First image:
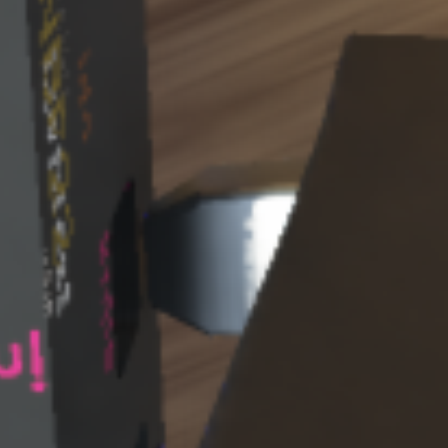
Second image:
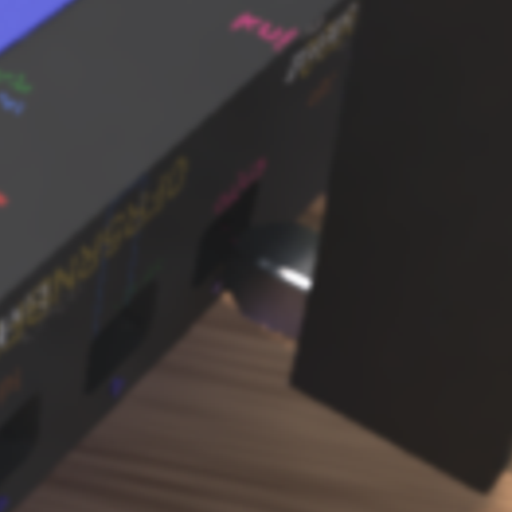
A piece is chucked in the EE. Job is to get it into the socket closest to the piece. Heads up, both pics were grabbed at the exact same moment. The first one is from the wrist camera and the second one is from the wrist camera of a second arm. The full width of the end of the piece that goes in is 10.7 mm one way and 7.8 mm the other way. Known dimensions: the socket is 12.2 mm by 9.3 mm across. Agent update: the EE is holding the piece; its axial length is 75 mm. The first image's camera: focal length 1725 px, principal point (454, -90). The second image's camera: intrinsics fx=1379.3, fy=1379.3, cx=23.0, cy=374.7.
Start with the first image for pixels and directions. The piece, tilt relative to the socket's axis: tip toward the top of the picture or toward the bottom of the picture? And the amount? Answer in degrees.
down, 4°
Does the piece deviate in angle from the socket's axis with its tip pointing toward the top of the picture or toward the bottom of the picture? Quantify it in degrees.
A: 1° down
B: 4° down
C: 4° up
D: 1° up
B
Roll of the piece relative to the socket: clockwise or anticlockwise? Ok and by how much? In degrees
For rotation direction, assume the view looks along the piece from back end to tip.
clockwise, 9°
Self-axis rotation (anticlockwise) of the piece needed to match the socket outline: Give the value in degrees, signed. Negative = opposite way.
9
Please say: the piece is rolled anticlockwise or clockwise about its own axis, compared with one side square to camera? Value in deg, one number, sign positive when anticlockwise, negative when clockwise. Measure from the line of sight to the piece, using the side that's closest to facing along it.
19
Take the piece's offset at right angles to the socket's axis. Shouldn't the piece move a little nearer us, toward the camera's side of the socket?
Yes
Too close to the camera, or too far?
Too far.
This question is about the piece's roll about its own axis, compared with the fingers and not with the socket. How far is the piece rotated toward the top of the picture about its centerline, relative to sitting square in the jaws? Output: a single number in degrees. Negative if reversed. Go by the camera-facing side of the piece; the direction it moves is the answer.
9
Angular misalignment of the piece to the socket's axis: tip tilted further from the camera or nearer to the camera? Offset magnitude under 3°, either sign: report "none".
none
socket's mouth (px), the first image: (125, 275)
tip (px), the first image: (150, 254)
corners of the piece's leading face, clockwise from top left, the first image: (151, 200), (159, 286), (149, 309), (141, 221)
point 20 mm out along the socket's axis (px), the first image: (414, 277)
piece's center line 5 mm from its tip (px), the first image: (221, 249)
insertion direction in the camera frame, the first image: [-1.00, -0.01, 0.00]
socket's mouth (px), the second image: (225, 234)
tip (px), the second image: (236, 251)
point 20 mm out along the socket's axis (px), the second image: (390, 320)
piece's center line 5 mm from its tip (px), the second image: (276, 271)
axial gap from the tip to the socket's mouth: 1.4 mm
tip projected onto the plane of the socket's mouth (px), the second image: (225, 246)
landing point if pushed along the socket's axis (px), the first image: (130, 254)
